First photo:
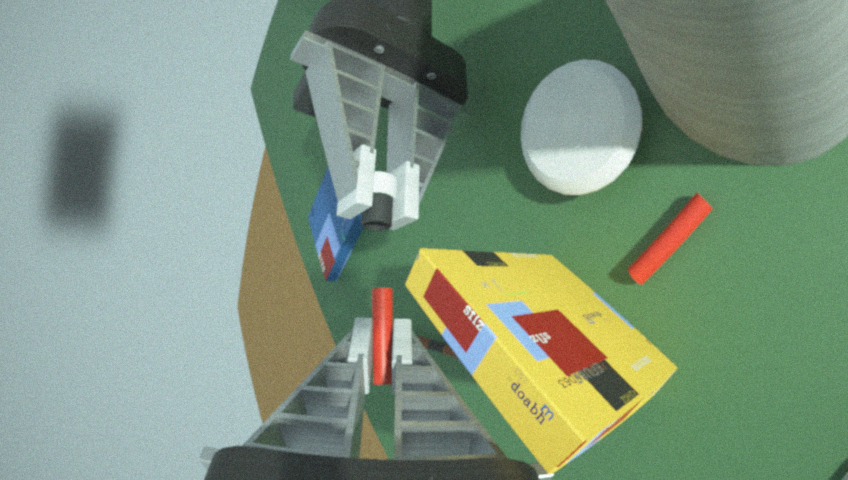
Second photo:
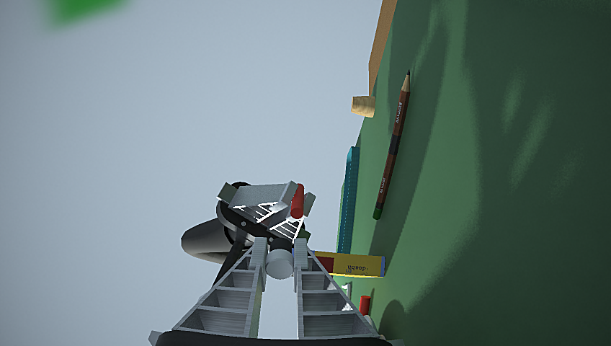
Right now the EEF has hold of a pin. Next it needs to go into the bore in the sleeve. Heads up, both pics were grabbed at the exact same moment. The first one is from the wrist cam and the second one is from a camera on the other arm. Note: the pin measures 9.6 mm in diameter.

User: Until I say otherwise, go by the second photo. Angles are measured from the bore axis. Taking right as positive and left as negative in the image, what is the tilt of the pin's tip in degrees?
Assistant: -2°
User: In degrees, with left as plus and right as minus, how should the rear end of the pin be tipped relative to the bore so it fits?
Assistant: +2°
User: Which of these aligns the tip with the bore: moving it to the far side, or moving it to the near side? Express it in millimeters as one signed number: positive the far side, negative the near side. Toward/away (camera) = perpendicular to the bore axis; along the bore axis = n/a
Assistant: 9.6
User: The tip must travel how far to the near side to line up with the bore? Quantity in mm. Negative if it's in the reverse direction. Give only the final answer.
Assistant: -9.6
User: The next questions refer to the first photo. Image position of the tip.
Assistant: (382, 289)
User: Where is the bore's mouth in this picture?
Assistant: (376, 226)
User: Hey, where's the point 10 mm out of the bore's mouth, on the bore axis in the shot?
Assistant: (375, 247)
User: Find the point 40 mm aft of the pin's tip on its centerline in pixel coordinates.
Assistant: (383, 374)
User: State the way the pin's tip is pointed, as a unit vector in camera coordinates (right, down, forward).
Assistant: [-0.03, -0.96, 0.28]
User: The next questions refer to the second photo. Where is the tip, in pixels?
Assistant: (296, 213)
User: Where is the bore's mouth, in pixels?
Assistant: (281, 245)
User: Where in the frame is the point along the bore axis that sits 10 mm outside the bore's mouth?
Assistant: (281, 237)
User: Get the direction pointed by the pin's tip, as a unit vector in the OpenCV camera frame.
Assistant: [-0.01, 0.36, -0.93]
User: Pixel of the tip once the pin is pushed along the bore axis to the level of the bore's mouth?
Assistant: (297, 234)
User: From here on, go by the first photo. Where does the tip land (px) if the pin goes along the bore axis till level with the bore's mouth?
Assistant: (384, 235)
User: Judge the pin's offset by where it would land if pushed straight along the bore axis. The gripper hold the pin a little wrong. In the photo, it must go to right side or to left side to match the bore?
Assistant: Left side
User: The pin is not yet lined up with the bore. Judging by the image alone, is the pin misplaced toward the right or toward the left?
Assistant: Toward the right
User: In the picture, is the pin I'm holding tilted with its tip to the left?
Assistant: Yes
